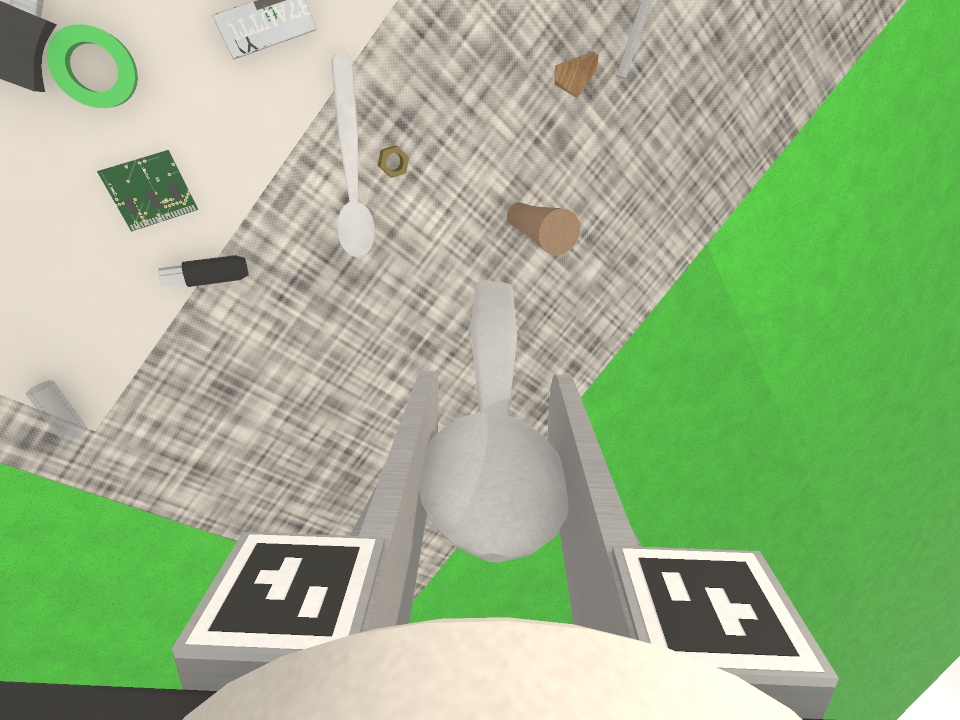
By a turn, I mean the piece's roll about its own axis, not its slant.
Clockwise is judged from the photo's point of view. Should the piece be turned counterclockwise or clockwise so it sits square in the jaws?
counterclockwise

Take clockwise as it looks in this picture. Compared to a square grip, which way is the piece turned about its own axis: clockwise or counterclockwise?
clockwise
